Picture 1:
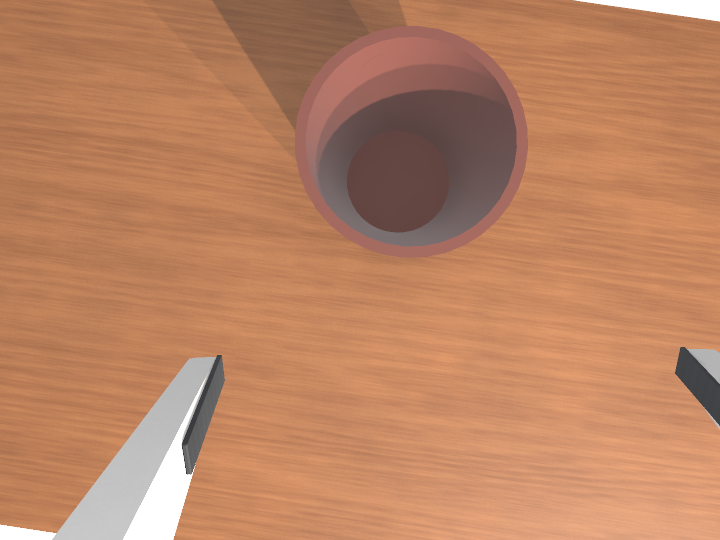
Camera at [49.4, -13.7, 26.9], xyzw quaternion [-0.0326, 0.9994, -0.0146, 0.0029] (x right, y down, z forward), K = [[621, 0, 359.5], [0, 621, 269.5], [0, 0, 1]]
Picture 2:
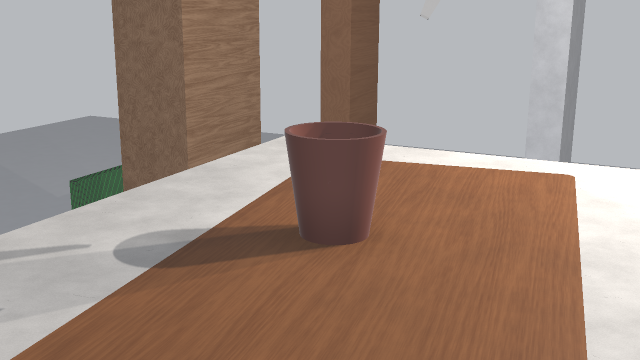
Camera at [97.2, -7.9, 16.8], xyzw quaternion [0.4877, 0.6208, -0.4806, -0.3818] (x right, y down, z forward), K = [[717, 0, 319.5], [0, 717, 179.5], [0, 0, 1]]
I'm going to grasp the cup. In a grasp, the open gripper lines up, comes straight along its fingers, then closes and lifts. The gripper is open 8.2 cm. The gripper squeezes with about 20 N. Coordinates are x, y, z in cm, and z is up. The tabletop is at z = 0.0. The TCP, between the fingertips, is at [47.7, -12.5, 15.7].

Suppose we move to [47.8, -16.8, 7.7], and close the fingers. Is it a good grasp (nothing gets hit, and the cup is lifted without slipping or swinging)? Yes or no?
No

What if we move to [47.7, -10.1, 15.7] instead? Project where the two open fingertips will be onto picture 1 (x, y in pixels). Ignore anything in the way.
[214, 498] and [670, 490]
